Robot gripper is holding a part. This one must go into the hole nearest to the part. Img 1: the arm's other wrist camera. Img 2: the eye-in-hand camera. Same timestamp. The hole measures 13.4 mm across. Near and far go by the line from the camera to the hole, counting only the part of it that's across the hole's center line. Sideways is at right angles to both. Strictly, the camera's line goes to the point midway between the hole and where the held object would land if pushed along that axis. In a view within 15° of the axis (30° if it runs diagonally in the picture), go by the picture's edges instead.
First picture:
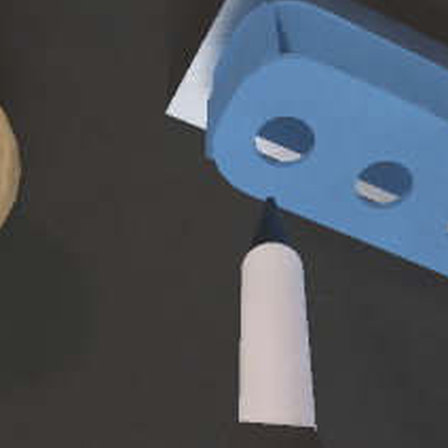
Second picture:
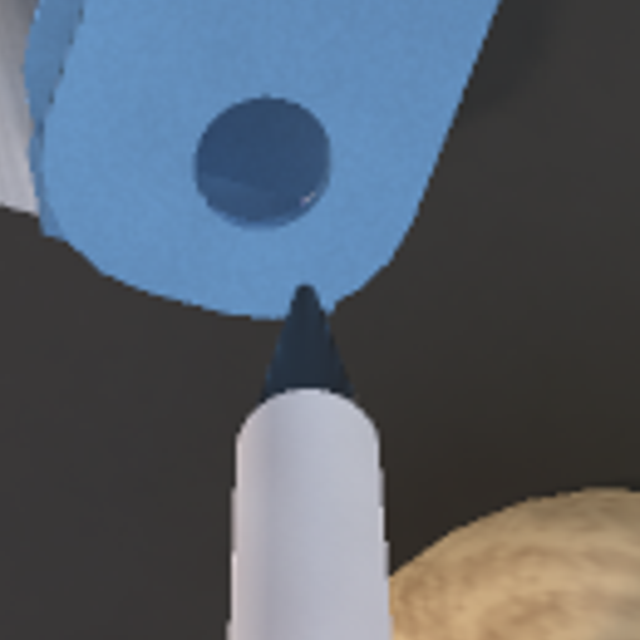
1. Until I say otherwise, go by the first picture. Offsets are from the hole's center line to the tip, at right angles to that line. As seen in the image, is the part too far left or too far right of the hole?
Too far left

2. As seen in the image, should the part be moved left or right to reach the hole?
Right

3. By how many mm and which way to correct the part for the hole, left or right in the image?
4.2 mm right

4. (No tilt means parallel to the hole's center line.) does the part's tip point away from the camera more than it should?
yes
